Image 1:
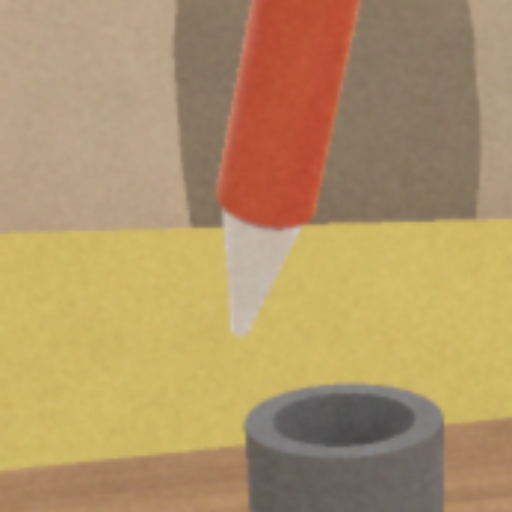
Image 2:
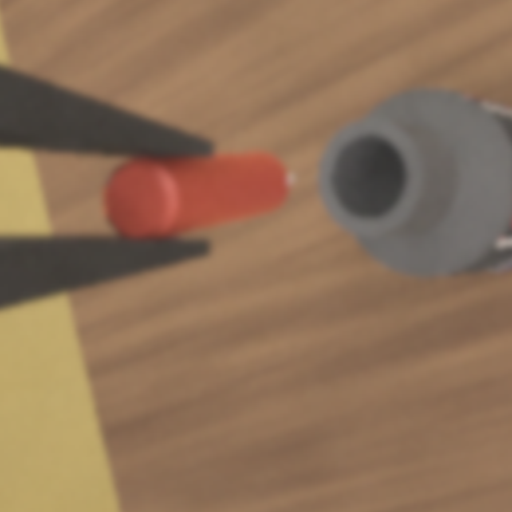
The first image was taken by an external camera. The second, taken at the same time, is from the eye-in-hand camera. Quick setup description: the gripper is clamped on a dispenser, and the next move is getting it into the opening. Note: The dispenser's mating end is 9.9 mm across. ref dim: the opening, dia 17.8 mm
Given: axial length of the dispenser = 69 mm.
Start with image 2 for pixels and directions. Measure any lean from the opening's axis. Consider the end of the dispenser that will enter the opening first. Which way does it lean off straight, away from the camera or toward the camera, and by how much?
Away from the camera, 15°
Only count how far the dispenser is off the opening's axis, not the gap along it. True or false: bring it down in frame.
False
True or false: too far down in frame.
True
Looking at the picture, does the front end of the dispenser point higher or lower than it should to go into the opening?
higher
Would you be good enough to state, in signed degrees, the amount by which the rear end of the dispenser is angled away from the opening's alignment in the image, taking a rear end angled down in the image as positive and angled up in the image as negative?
+4°
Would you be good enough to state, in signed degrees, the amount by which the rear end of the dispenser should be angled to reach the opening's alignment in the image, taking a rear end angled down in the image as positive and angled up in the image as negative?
-4°
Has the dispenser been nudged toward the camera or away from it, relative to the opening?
Away from it
